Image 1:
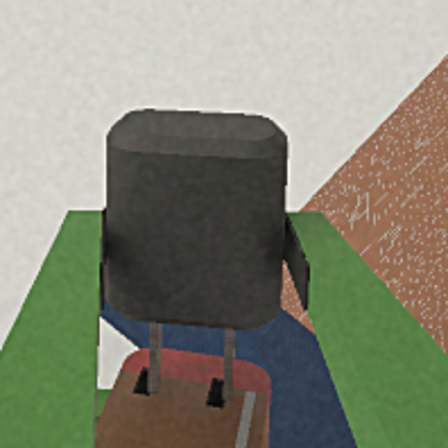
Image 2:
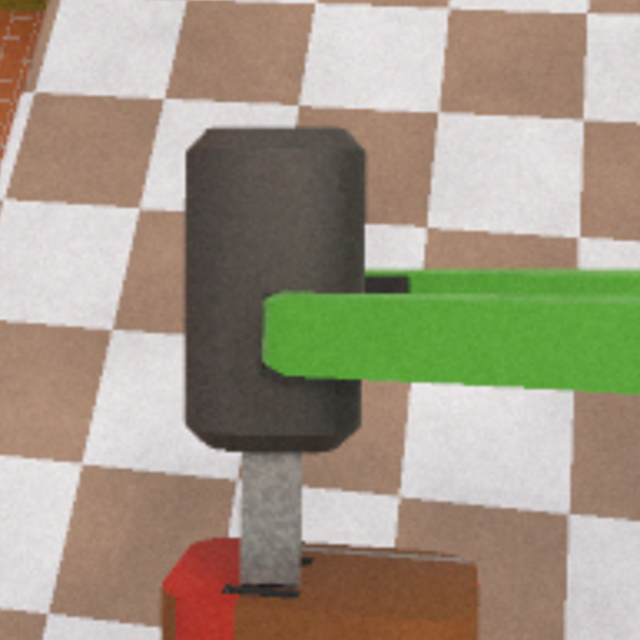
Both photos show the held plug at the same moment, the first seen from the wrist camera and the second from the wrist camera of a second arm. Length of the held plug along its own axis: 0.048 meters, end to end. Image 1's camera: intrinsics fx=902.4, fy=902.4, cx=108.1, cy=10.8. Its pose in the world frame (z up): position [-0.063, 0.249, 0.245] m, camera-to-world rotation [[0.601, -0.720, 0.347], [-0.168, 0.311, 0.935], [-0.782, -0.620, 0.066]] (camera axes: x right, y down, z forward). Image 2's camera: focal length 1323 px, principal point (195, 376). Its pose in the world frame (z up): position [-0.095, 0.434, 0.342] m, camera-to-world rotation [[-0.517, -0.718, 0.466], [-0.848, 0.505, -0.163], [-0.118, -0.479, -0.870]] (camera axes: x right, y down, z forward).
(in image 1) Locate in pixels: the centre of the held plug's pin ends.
(191, 387)
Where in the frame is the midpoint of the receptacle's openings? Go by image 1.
(181, 386)
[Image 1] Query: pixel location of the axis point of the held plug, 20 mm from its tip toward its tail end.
(193, 280)
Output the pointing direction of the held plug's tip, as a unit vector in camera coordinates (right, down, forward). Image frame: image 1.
[0.00, 0.98, 0.19]
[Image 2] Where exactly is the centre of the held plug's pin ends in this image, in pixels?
(272, 568)
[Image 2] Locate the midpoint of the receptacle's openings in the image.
(269, 574)
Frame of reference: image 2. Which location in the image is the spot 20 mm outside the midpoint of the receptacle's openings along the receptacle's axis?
(275, 395)
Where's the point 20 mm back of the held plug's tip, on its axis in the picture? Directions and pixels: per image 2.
(274, 391)
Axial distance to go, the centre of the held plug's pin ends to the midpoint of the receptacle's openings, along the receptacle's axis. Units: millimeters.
0.2 mm
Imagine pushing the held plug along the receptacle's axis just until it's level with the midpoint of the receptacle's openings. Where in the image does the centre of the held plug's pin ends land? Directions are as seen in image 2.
(272, 570)
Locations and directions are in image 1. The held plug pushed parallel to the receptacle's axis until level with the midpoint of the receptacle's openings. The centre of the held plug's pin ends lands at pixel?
(191, 388)
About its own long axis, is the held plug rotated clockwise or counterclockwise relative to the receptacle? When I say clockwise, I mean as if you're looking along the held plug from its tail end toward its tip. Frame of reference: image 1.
Counterclockwise
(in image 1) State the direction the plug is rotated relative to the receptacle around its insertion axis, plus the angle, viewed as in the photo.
counterclockwise, 6°
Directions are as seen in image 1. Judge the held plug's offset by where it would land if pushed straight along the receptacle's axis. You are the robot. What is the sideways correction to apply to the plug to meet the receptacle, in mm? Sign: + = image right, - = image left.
-1.6 mm
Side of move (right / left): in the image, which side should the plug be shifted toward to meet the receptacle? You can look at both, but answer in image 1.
Left
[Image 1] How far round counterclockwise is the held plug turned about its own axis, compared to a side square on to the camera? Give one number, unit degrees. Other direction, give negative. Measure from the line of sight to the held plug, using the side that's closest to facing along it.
-3
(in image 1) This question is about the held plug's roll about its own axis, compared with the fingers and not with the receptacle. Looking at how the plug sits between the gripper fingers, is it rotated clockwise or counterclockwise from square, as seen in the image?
Clockwise
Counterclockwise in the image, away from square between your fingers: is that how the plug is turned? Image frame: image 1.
No
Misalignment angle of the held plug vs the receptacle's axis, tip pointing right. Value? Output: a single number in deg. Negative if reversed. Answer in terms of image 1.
0
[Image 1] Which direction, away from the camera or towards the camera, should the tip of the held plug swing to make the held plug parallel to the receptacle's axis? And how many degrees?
1 deg away
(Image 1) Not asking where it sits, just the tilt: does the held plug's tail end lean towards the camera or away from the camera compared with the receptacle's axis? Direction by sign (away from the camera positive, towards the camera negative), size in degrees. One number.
1
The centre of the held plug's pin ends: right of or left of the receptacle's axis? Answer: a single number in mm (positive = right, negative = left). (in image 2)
0.3
